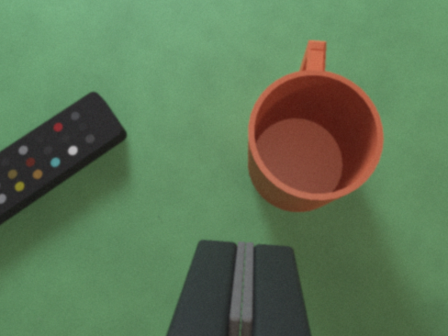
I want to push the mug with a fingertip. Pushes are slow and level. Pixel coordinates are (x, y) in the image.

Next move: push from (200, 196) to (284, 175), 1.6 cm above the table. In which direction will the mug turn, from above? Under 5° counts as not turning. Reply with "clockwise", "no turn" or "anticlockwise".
anticlockwise

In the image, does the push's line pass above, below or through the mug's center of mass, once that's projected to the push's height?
Below it

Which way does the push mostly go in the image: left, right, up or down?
right
